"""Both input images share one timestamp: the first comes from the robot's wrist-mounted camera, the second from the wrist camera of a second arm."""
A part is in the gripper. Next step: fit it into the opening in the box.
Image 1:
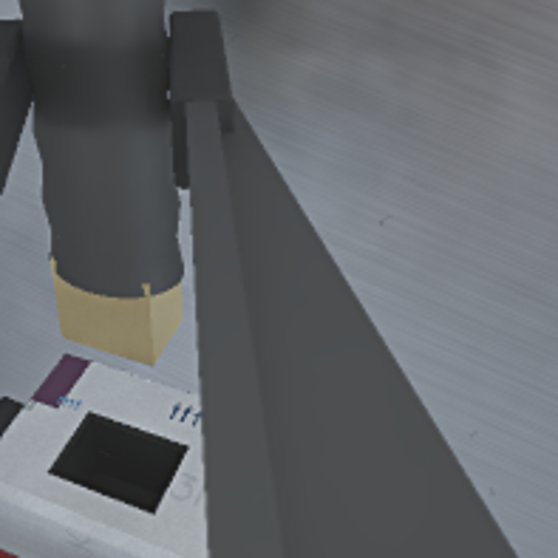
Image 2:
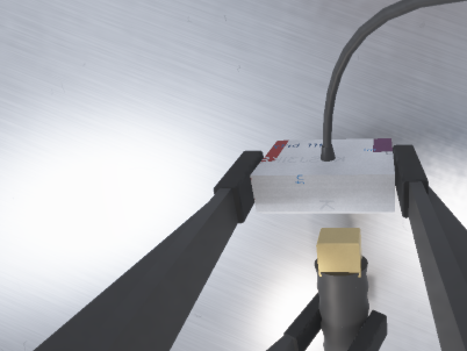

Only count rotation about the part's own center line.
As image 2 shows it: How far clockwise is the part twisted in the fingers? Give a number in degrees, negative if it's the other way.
-25
